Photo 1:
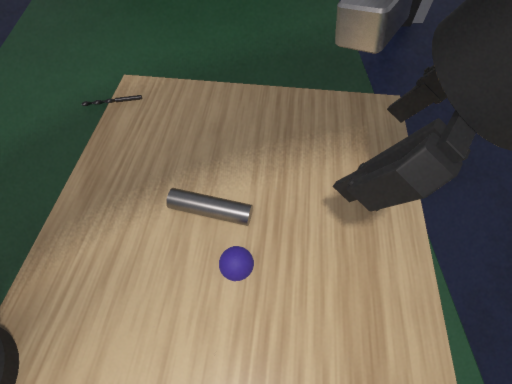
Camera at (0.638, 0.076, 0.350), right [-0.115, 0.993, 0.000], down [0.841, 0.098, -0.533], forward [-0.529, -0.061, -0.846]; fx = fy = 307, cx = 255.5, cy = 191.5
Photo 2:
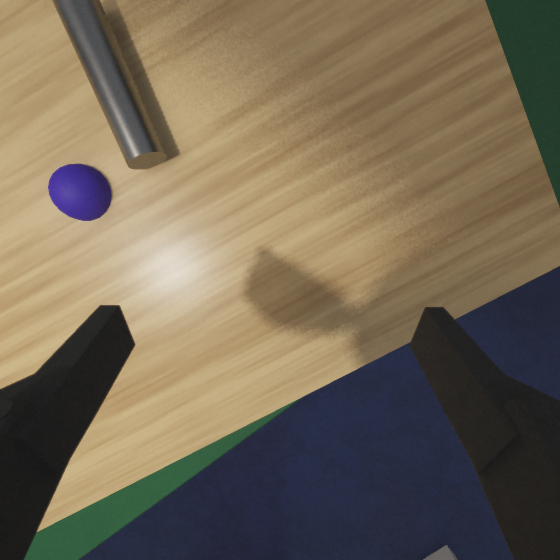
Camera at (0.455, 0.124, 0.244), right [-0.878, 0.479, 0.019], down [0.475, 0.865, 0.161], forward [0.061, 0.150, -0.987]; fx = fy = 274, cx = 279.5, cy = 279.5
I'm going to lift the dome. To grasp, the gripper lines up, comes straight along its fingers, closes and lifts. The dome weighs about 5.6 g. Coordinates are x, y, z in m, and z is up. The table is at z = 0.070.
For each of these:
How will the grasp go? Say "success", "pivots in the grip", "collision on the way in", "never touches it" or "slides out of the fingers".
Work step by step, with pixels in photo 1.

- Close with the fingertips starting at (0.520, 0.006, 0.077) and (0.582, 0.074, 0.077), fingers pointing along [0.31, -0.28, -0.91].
Open fingertips: (197, 232) and (260, 306)
Their height above the table: 0.007 m
Way in: clear.
The fingers overlap it by 0.014 m from their tips.
Width at the pads: 0.031 m
Once gripped, the pads press on it about 15° from head-on.
Weight: about 5.6 g
Center of mass: (236, 261)
The pads can hold that.
Answer: success
